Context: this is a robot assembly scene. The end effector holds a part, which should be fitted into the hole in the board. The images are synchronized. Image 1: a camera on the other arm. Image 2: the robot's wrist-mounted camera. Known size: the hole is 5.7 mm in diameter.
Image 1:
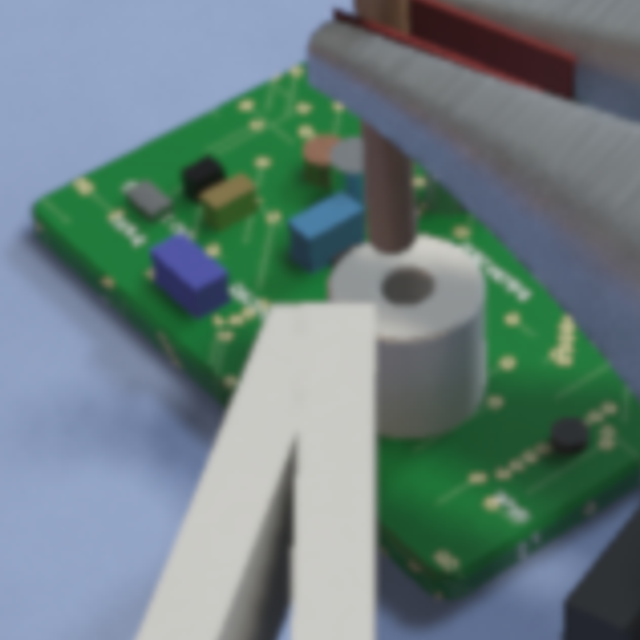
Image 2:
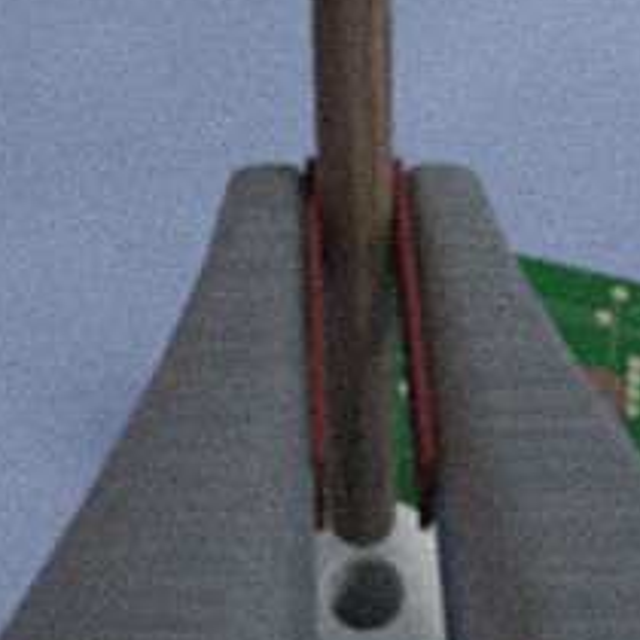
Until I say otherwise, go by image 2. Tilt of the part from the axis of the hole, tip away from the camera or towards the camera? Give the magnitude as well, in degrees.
Away, 1°
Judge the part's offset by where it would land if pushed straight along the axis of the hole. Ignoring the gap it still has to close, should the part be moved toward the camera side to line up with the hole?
Yes
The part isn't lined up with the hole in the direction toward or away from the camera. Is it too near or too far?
Too far
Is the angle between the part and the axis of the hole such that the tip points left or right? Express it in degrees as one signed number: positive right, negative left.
2
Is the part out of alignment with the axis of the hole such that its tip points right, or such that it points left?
Right
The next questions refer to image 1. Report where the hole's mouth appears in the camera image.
(405, 285)
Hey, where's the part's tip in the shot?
(392, 237)
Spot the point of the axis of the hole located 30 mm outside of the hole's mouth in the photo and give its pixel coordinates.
(398, 58)
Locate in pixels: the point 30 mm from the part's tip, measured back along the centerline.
(380, 10)
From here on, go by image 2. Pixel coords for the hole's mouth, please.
(362, 590)
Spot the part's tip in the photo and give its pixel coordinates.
(361, 515)
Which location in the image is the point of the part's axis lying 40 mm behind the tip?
(352, 81)
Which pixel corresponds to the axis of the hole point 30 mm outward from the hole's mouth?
(371, 284)
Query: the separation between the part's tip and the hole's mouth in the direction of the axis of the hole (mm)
6.1 mm
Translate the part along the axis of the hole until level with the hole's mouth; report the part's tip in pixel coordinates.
(359, 572)
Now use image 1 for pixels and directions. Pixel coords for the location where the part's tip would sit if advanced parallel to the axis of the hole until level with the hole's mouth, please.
(394, 281)
